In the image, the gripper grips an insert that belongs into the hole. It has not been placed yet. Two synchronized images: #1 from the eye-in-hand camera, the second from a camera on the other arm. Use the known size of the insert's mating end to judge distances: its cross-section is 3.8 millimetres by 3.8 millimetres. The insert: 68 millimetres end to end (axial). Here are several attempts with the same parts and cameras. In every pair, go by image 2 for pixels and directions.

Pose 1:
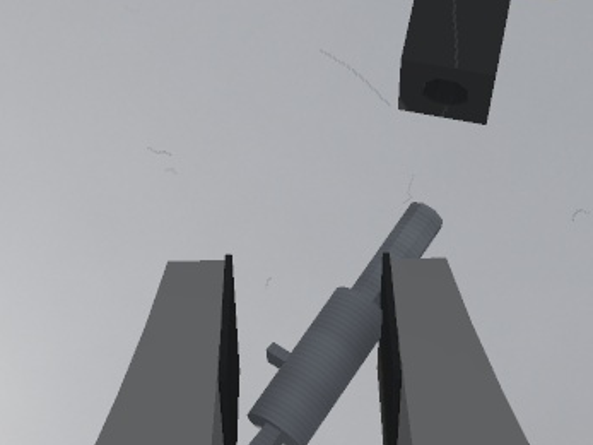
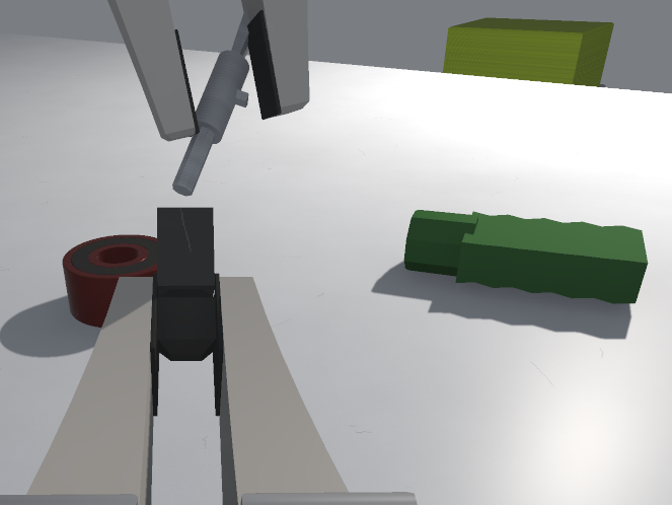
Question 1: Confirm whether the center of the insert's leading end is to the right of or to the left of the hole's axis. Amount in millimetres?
0.5 mm left
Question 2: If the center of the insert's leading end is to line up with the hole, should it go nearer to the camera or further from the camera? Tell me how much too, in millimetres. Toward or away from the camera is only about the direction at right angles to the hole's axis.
8.3 mm nearer
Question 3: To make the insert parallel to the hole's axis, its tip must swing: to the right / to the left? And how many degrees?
21° right
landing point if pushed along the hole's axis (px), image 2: (182, 237)

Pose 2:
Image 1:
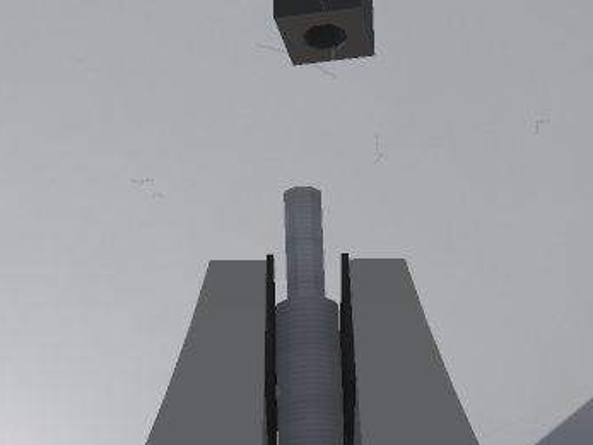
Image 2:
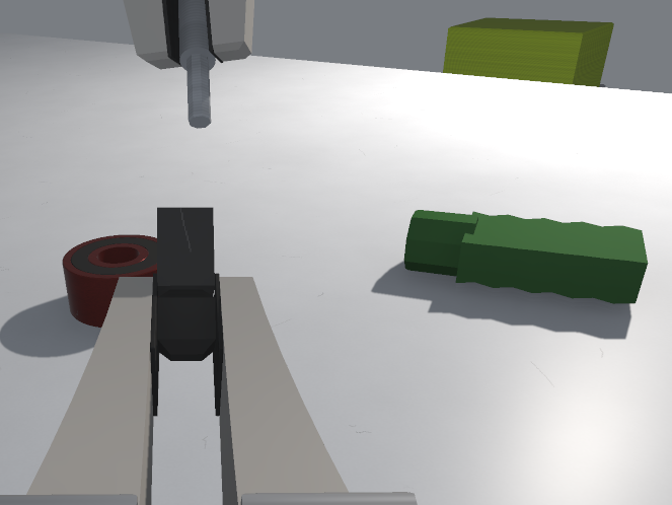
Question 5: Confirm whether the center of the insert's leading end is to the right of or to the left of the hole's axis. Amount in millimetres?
2.8 mm right
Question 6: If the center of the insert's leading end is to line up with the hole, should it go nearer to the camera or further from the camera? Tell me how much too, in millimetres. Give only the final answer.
0.1 mm nearer
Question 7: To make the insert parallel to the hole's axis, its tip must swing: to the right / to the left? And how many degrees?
1° left
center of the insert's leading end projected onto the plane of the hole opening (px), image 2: (201, 218)

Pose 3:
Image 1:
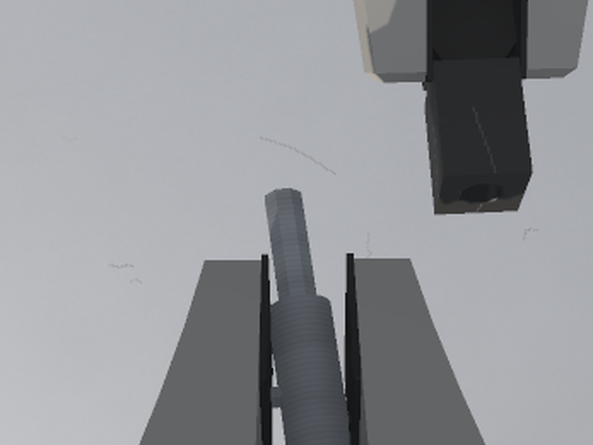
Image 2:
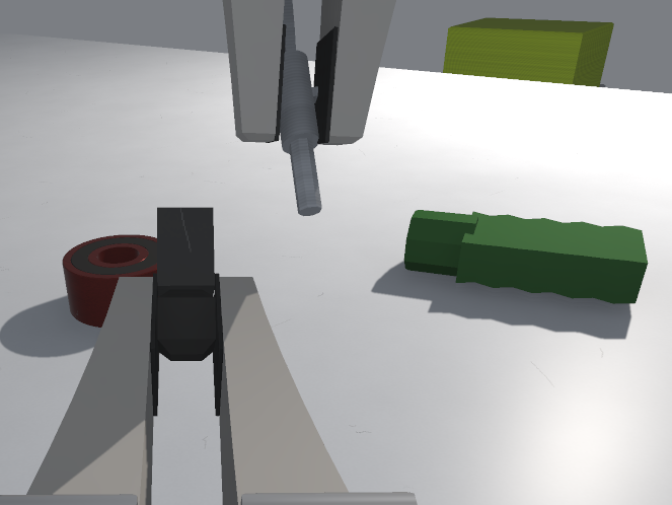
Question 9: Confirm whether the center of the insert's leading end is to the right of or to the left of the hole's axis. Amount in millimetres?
21.0 mm right
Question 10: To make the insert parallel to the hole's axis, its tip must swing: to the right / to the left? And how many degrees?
5° left
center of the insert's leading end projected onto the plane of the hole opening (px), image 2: (310, 213)

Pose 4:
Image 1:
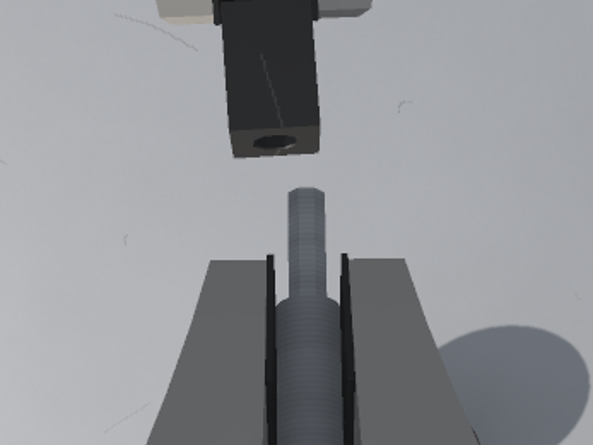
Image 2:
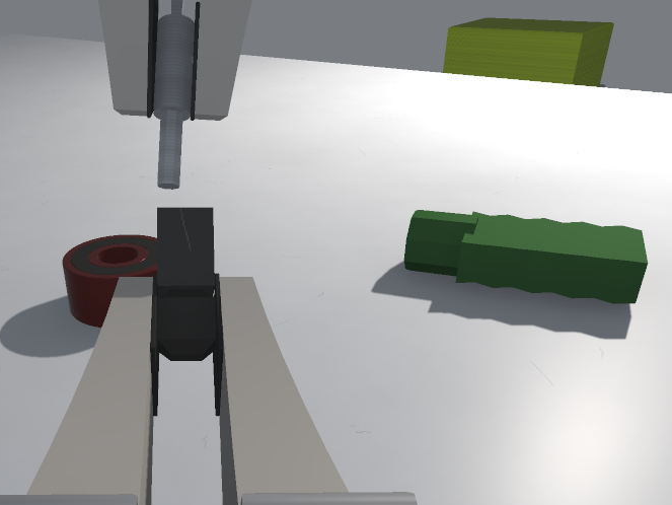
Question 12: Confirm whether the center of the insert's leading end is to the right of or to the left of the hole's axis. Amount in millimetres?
2.7 mm left
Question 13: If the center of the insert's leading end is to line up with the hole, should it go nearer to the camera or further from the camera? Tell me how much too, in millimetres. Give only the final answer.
0.2 mm further
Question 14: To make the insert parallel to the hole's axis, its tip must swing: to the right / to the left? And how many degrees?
3° right
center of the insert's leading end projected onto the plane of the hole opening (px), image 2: (168, 218)
